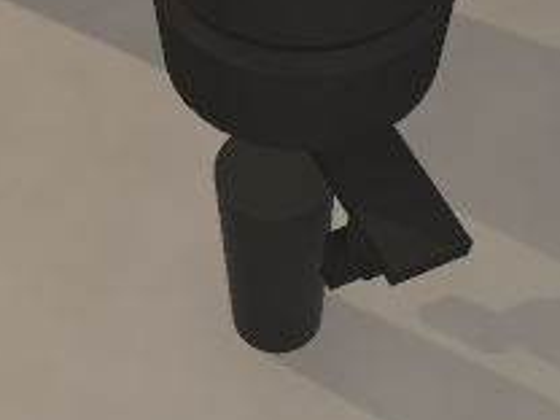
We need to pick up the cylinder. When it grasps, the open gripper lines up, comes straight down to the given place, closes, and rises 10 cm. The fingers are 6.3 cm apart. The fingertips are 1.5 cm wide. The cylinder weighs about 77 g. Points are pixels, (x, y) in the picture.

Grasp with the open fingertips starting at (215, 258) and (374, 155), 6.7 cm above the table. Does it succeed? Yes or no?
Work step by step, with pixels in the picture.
Way in: clear.
The fingers overlap it by 2.2 cm from their tips.
Width at the pads: 3.7 cm
Once gripped, the pads press on it about 5° from head-on.
Weight: about 77 g
Center of mass: (276, 252), 0.2 cm horizontally from the middle of where it's gripped
The pads can hold that.
Answer: Yes
